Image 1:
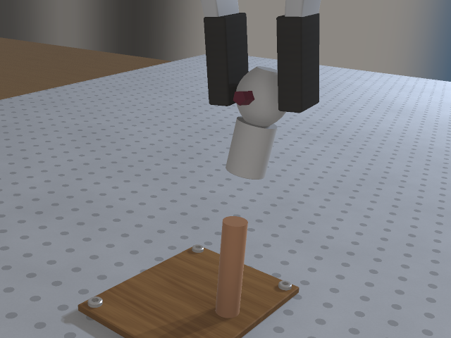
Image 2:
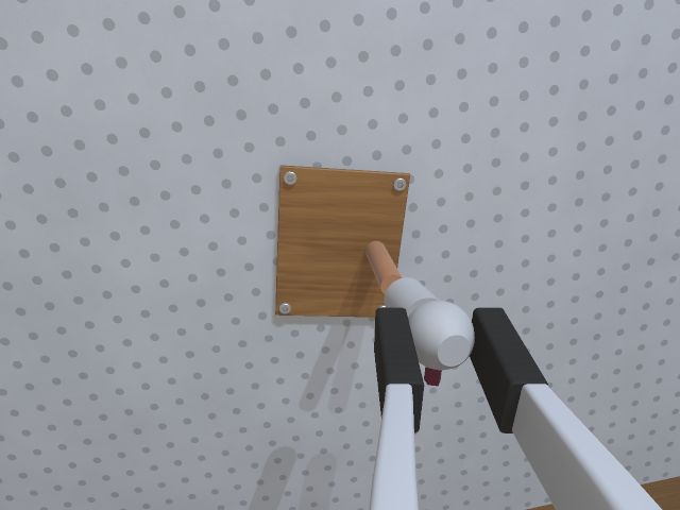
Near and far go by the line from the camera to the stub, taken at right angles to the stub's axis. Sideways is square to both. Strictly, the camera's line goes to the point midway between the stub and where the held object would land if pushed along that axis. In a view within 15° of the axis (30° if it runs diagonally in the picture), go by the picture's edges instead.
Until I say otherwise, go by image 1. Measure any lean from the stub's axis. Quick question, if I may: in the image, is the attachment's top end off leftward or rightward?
It is off 8° rightward.
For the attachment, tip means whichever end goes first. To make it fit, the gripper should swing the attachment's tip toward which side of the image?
Right
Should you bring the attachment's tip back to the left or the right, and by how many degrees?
The right, 8°
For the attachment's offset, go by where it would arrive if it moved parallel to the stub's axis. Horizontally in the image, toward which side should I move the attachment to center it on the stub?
The left.
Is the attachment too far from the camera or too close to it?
Too far from the camera, by 4.5 mm.
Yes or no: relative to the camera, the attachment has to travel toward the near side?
Yes
